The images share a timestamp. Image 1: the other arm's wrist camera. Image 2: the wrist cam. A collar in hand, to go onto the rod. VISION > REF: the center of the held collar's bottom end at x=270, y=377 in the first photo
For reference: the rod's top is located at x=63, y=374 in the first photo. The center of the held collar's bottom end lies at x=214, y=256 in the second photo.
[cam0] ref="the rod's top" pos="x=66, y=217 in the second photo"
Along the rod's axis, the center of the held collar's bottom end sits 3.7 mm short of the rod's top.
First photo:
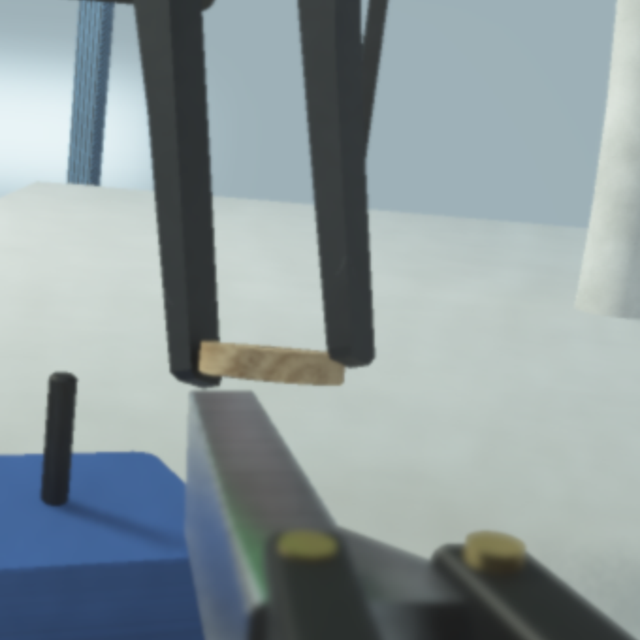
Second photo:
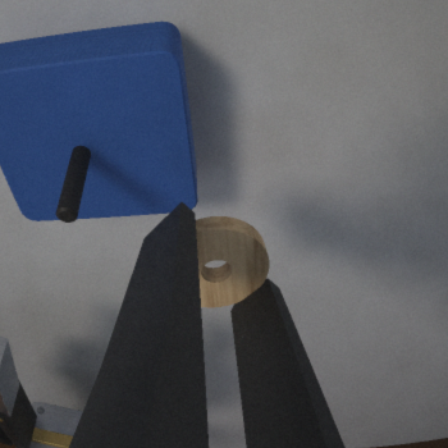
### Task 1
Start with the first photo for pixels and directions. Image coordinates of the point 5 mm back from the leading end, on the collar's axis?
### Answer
x=272, y=353

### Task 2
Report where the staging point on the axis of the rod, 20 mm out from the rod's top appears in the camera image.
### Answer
x=70, y=281

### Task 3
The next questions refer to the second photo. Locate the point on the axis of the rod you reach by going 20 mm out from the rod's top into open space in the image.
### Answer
x=53, y=274

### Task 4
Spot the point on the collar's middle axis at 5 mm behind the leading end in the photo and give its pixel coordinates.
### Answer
x=216, y=268

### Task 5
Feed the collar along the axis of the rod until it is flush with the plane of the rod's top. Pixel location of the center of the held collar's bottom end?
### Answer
x=213, y=247

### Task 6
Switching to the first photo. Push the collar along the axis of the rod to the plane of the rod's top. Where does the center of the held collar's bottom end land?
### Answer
x=268, y=395

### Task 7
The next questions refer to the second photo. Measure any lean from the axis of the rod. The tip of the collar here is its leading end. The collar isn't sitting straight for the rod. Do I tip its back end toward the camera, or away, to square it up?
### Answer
Away

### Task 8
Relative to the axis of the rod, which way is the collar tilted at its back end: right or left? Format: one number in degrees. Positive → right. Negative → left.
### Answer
1

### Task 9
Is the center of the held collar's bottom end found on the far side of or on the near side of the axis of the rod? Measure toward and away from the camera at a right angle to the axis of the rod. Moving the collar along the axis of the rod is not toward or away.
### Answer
far side

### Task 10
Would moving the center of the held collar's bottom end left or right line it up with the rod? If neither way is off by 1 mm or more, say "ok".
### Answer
left

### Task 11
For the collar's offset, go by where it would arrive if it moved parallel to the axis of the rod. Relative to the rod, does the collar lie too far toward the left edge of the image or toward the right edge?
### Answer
It lies too far toward the right edge.

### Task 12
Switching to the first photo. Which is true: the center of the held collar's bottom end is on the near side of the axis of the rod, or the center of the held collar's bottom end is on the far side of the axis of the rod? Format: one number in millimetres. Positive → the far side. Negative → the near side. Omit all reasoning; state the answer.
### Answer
0
